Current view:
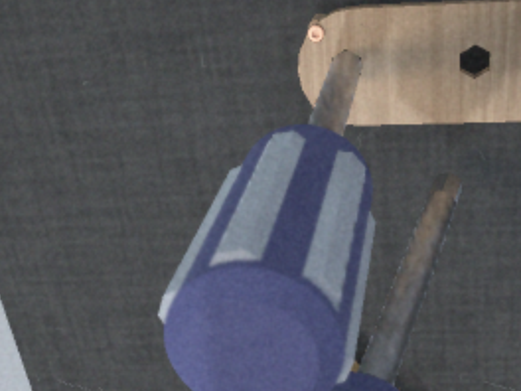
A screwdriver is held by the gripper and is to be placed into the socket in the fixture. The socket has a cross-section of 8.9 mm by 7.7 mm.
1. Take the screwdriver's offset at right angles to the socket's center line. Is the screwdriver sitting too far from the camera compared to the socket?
Yes
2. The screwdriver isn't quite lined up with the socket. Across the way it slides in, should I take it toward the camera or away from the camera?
toward
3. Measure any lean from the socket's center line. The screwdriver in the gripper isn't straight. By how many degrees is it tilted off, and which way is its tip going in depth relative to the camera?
8.4°, tip toward the camera
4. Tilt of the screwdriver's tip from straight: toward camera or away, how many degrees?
Toward, 8.4°
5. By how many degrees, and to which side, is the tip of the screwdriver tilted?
12.1° to the right
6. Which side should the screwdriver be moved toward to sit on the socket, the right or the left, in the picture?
right
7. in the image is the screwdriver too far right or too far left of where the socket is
too far left
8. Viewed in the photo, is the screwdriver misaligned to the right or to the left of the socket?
Left
